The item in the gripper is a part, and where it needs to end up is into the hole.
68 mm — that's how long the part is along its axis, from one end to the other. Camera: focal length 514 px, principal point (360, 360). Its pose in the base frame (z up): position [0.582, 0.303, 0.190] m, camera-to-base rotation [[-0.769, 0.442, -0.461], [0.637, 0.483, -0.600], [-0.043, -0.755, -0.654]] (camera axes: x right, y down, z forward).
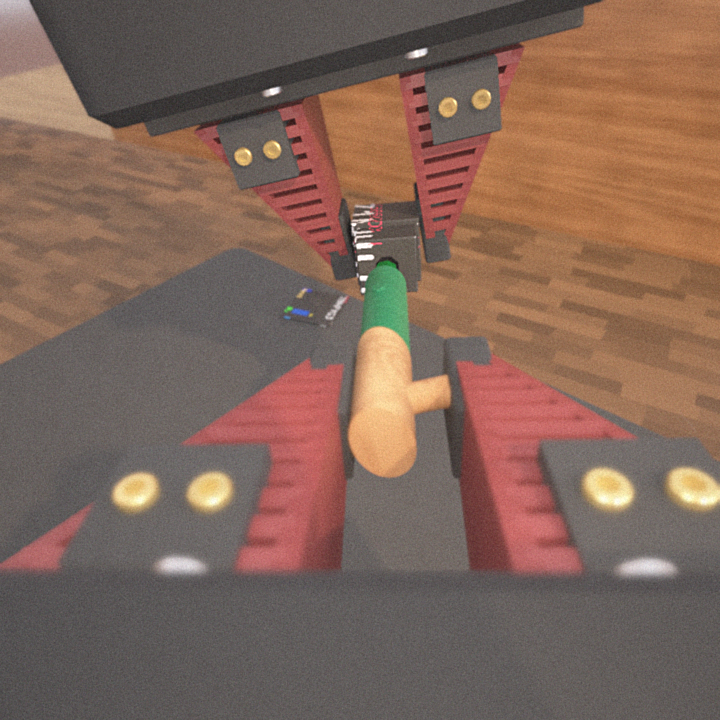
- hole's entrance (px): (387, 267)
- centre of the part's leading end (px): (386, 270)
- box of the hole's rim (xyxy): [375, 256, 399, 278]
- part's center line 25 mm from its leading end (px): (385, 314)
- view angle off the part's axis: 23°
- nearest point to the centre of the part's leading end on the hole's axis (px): (387, 280)
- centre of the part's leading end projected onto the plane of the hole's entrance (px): (386, 258)

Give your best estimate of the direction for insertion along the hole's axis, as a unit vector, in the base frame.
[-0.67, -0.73, -0.14]

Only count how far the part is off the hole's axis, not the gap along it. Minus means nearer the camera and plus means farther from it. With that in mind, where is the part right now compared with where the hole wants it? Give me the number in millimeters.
-2.8 mm

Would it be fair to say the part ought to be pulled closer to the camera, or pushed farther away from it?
pushed

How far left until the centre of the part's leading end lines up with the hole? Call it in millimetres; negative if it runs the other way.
-0.3

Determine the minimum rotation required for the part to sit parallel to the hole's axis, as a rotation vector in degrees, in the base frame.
[0, 0, 0]
